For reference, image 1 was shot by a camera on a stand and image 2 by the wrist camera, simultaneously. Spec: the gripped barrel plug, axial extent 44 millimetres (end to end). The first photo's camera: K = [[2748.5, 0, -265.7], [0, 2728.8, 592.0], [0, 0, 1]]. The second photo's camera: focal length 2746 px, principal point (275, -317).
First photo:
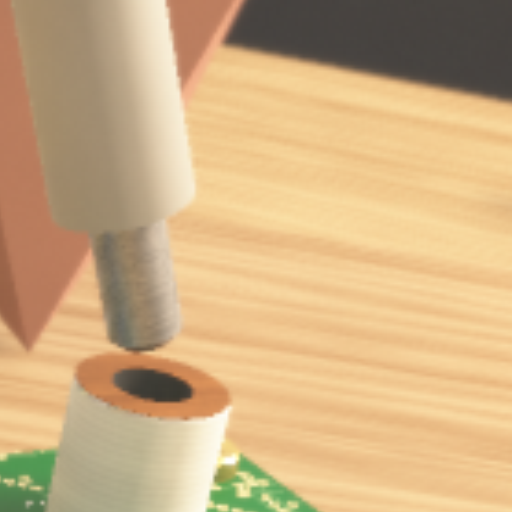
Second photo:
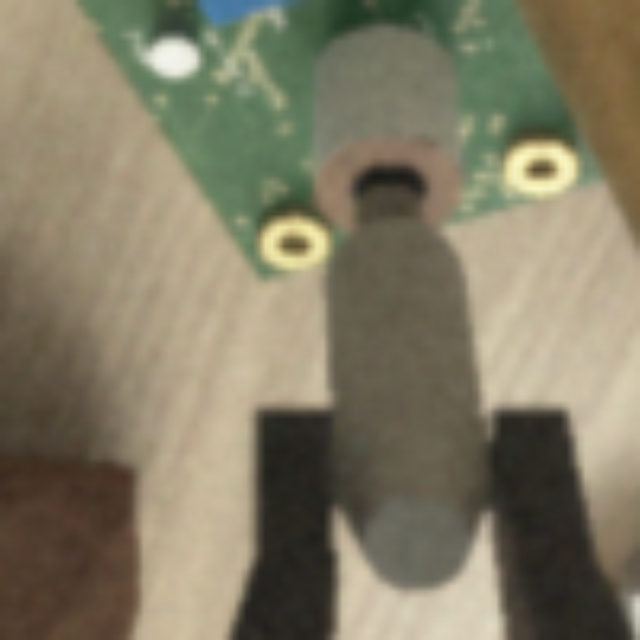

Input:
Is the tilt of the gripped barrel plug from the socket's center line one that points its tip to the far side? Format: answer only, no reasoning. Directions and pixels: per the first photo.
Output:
yes
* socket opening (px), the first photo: (152, 385)
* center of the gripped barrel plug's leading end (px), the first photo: (146, 340)
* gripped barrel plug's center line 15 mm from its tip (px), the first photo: (113, 150)
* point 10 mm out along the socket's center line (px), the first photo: (180, 259)
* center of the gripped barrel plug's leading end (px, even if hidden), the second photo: (389, 212)
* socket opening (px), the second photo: (389, 188)
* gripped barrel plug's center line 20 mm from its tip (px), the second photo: (400, 346)
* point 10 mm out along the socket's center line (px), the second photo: (393, 288)
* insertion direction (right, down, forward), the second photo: [0.00, -0.59, 0.80]
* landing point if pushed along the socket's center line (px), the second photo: (387, 177)
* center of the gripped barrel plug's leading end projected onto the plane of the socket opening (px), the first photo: (136, 385)
